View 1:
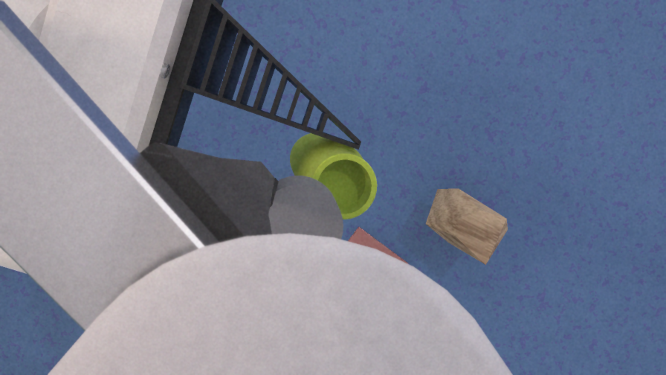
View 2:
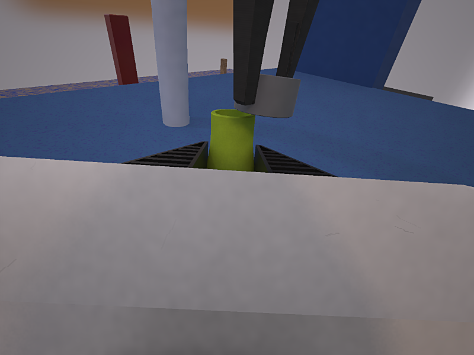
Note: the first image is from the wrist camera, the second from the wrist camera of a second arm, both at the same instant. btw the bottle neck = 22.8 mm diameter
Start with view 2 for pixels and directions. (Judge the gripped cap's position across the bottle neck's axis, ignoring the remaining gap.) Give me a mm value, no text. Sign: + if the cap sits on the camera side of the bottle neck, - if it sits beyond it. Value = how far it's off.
12
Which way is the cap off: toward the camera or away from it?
Toward the camera, 12 mm.
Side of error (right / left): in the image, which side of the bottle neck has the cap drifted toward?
Right
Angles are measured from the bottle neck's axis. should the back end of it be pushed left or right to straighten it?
left
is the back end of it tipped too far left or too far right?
right
